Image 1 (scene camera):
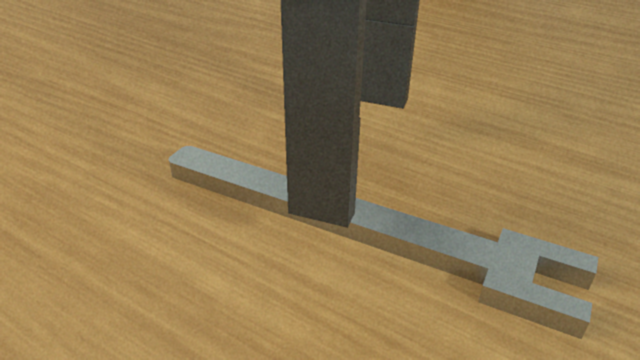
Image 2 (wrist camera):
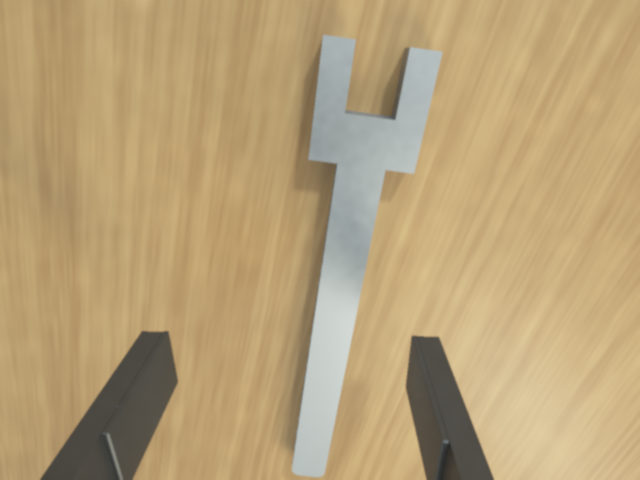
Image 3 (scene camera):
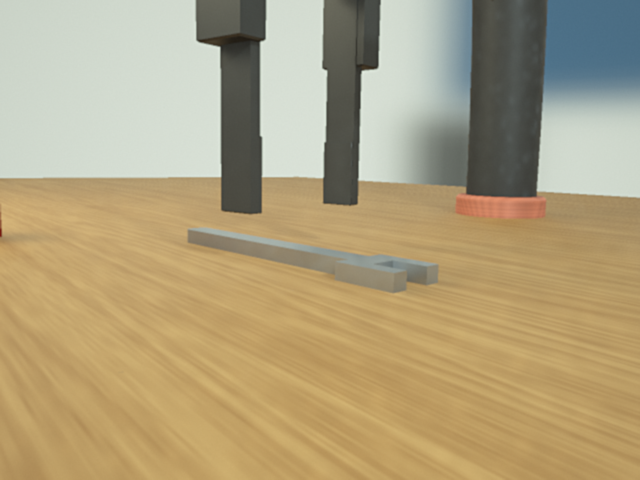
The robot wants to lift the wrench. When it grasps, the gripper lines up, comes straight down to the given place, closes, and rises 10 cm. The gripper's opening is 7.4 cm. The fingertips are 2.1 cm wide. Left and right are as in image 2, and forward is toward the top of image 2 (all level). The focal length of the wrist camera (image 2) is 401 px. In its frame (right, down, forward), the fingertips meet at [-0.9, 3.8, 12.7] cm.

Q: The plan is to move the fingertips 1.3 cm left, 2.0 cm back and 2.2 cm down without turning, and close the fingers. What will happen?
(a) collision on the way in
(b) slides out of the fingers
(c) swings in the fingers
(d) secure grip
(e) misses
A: d

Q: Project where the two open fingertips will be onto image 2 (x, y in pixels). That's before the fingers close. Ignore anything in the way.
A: [169, 357] and [360, 361]

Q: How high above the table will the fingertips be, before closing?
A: 0.5 cm
